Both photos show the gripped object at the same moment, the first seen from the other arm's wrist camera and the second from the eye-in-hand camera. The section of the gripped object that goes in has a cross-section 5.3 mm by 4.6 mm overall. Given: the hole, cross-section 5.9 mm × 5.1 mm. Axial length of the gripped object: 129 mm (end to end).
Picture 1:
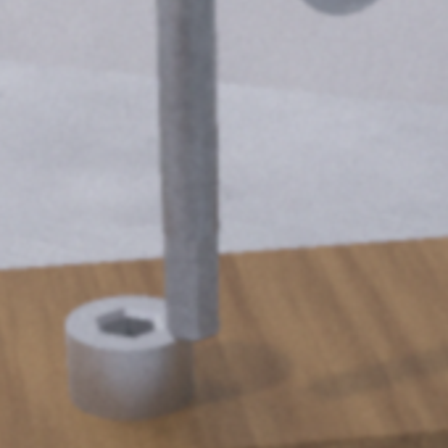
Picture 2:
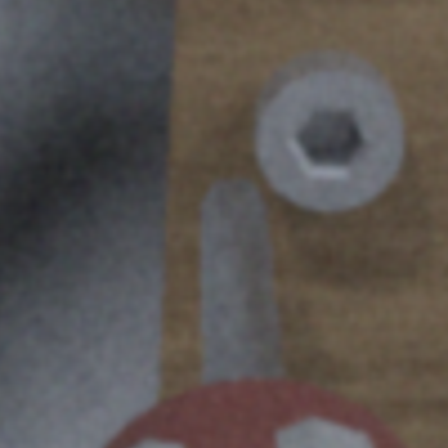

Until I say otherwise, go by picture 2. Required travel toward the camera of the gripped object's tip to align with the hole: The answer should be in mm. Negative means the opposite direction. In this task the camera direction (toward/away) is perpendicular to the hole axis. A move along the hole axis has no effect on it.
3.8
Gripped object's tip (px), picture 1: (192, 332)
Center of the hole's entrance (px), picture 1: (129, 322)
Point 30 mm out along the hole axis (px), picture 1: (117, 10)
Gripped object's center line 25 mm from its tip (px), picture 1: (187, 67)
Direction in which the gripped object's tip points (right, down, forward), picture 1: [0.01, 0.81, 0.59]
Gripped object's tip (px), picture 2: (233, 203)
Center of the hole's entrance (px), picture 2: (330, 141)
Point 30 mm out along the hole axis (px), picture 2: (355, 264)
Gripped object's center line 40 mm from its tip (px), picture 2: (245, 399)
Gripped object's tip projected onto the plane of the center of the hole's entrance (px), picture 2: (233, 195)
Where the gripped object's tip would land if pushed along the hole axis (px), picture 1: (193, 353)
